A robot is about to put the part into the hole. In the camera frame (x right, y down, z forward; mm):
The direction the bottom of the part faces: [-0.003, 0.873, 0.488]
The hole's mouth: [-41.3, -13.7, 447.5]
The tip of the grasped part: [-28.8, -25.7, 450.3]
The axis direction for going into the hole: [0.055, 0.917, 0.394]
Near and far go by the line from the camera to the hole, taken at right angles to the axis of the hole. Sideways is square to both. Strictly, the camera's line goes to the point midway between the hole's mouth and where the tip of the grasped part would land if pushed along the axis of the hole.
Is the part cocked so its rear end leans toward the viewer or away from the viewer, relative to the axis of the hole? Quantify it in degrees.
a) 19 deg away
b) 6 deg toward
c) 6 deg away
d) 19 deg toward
b
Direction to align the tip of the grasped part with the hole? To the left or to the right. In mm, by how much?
left, 14 mm
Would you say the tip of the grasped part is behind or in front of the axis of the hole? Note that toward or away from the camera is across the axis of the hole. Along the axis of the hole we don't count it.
behind
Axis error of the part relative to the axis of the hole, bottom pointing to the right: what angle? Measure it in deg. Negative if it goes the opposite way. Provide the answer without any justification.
-3
